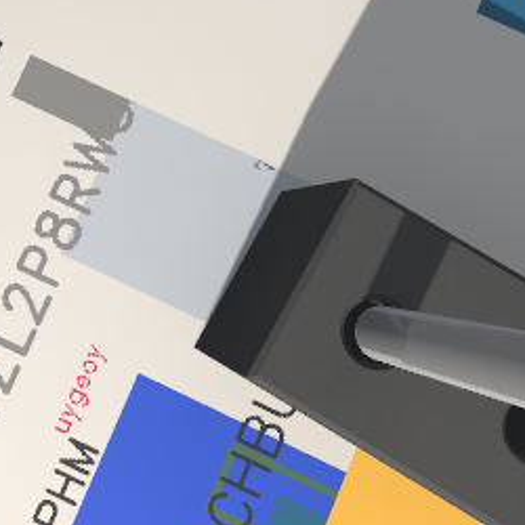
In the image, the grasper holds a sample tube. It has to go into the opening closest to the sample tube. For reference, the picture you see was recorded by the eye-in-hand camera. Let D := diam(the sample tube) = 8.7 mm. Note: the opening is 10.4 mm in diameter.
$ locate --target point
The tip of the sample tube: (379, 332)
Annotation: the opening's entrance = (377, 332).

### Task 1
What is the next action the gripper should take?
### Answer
It's lined up and straight, so slide it straight in.
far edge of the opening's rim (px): (409, 340)
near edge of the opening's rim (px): (346, 324)
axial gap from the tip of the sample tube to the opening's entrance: 0.7 mm
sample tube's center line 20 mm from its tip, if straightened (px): (435, 346)
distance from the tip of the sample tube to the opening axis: 0.0 mm
